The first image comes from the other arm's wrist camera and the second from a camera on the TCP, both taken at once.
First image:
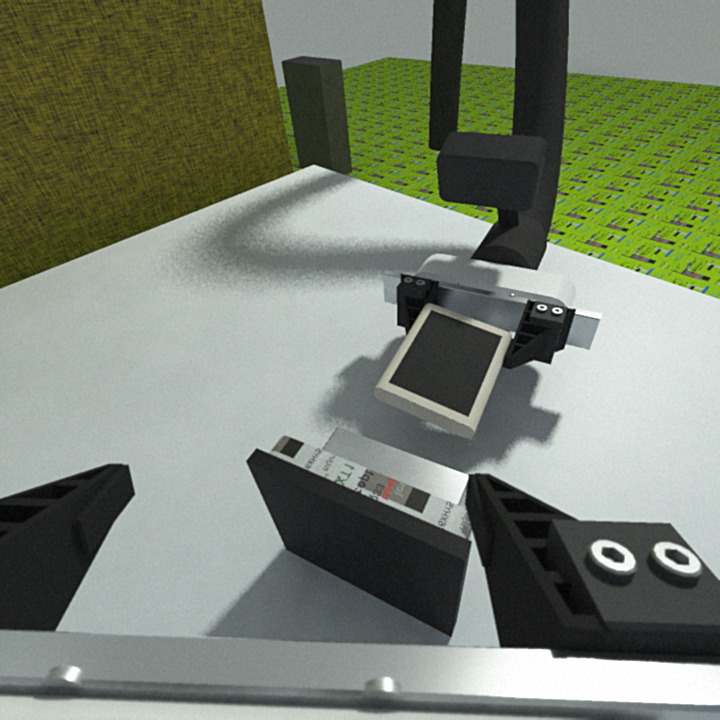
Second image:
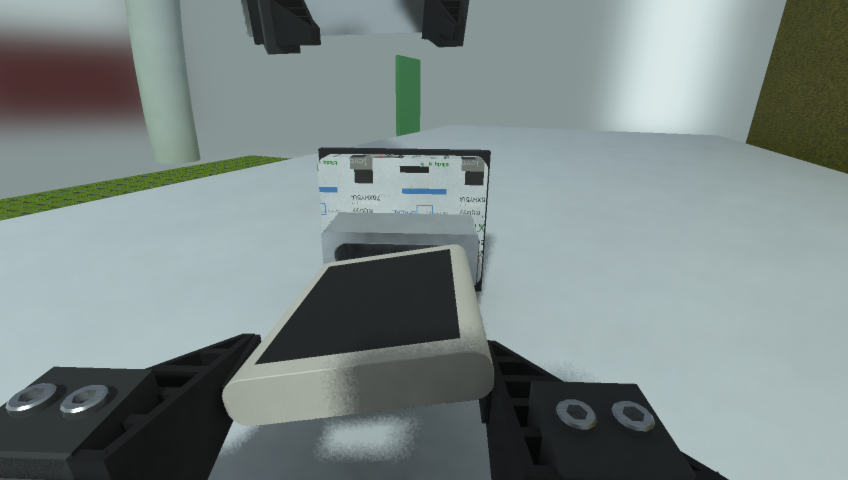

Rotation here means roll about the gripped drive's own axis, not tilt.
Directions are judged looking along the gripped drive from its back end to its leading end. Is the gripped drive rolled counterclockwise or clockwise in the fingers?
Counterclockwise
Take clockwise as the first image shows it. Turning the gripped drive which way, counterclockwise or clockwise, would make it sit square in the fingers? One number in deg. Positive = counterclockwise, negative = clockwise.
10
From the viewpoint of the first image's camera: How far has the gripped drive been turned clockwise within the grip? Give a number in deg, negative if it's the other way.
10
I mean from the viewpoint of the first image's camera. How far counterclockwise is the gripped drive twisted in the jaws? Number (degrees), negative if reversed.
-10
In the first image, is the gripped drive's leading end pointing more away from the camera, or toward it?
Toward
